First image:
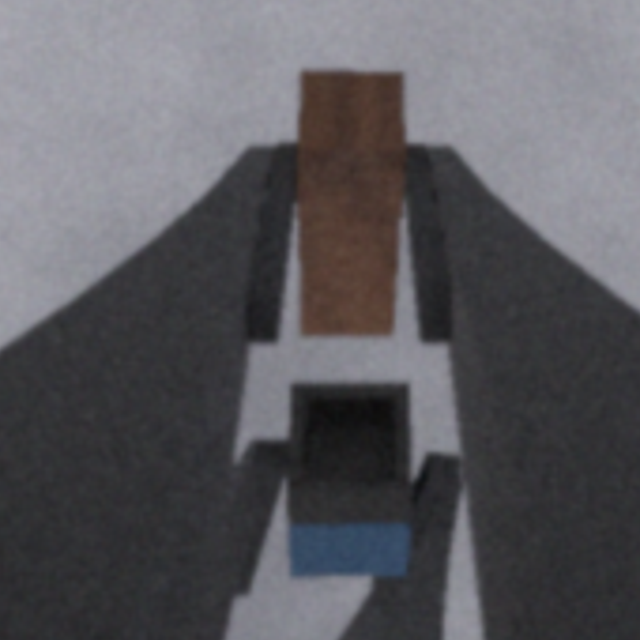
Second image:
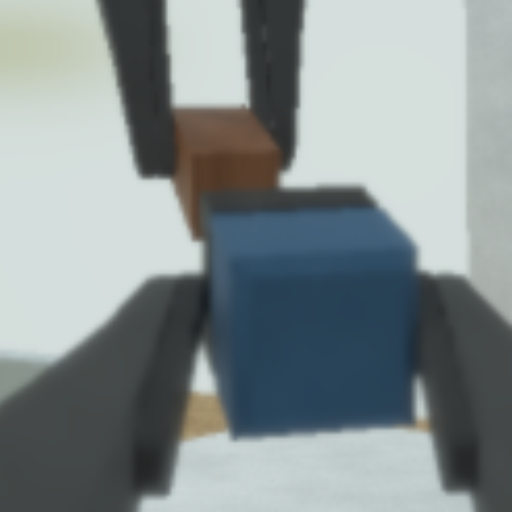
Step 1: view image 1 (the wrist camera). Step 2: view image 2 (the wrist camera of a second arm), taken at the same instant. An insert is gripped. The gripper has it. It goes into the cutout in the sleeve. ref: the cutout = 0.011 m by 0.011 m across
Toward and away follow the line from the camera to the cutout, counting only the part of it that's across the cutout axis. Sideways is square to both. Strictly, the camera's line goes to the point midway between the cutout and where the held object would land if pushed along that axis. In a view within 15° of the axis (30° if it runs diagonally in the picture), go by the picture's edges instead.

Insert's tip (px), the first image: (347,297)
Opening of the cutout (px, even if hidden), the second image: (281,265)
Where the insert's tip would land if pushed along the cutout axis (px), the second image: (274,266)
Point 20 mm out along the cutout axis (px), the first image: (352,343)
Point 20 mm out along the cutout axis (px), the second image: (252,213)
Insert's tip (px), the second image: (236,195)
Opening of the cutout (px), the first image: (350,434)
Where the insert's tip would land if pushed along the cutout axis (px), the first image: (345,433)
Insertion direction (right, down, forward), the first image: [-0.04, 0.73, 0.68]
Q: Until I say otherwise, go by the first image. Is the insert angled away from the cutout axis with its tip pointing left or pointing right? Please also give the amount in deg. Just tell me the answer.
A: 0°
